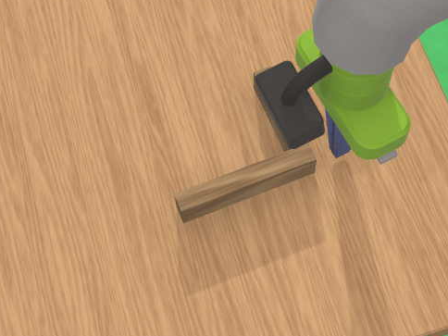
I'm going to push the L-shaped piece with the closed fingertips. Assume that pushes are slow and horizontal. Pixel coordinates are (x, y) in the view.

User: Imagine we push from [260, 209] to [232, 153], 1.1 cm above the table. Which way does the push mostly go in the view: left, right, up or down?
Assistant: up

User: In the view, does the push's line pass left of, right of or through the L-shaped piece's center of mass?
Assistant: Left of it

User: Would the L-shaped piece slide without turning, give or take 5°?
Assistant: No
